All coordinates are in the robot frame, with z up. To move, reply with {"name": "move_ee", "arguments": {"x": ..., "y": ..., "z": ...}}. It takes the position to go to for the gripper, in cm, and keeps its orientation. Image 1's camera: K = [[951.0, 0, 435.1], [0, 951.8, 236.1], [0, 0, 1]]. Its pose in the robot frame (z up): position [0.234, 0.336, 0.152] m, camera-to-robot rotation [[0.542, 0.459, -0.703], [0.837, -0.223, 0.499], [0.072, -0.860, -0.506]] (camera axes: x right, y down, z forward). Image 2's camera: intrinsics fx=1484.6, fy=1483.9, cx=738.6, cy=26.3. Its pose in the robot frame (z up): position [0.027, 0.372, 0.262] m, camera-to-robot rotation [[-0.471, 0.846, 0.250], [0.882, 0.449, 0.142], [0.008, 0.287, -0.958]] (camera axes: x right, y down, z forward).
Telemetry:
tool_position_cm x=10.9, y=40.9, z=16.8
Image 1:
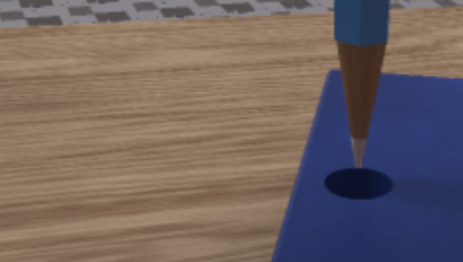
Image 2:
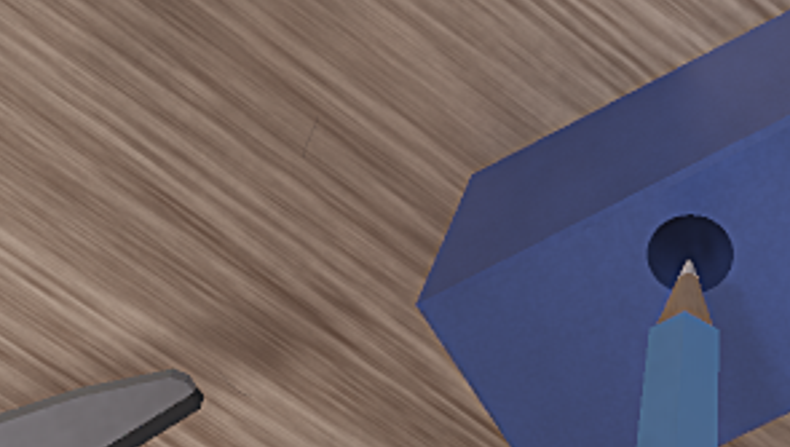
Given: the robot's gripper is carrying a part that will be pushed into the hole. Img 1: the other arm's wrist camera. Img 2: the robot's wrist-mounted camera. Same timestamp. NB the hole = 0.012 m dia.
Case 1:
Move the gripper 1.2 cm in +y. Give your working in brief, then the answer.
Now at x=10.9, y=40.9, z=16.8
Move by x=0.0, y=1.2, z=0.0
x: 10.9 + 0.0 = 10.9
y: 40.9 + 1.2 = 42.1
z: 16.8 + 0.0 = 16.8
Final answer: {"name": "move_ee", "arguments": {"x": 10.9, "y": 42.1, "z": 16.8}}
